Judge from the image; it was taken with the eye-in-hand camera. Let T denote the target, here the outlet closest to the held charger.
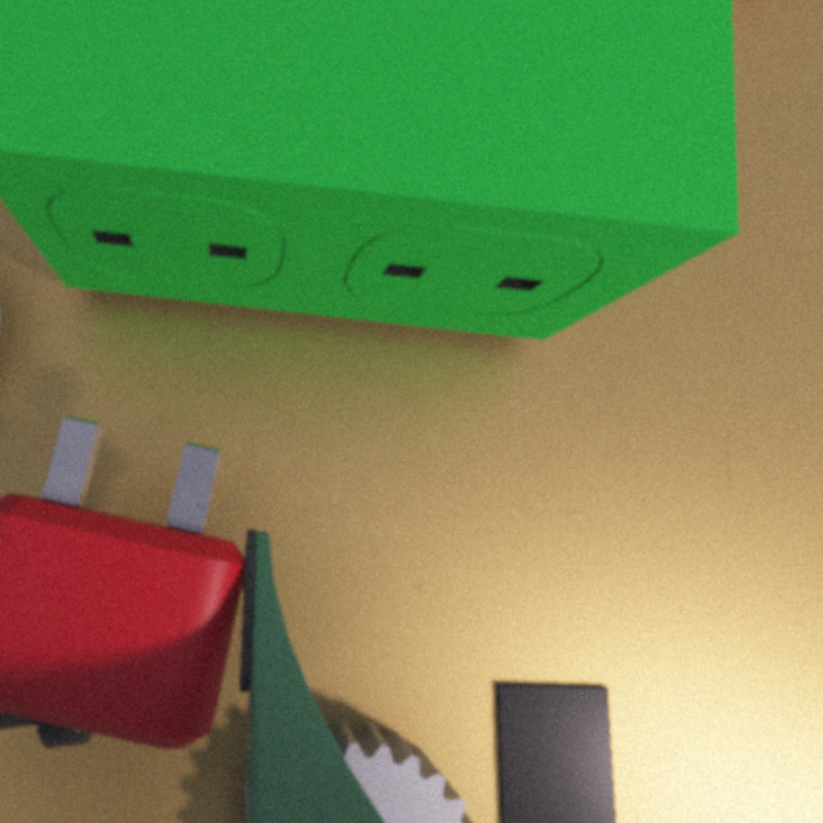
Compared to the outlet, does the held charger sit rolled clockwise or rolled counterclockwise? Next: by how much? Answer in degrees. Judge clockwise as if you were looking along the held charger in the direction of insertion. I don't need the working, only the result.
0°
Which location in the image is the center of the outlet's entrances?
[170, 245]
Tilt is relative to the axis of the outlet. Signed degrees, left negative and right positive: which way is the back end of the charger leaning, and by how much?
-6°
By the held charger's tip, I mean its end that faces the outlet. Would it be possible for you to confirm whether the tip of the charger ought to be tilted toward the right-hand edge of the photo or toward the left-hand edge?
It ought to be tilted toward the left-hand edge.
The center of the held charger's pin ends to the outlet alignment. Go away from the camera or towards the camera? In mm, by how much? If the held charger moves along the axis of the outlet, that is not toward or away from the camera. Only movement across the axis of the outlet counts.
0.0 mm
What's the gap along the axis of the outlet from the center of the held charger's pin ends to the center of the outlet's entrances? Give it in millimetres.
36.5 mm
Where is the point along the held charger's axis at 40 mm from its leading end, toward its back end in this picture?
[87, 662]
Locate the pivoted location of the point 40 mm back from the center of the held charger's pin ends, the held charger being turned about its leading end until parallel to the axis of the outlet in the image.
[111, 666]
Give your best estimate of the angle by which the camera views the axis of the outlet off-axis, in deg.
64°
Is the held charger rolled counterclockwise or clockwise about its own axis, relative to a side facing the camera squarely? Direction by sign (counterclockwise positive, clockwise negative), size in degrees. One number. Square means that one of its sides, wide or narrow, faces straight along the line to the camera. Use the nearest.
11
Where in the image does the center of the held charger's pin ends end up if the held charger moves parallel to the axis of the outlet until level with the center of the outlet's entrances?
[170, 244]
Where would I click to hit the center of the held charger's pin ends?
[144, 433]
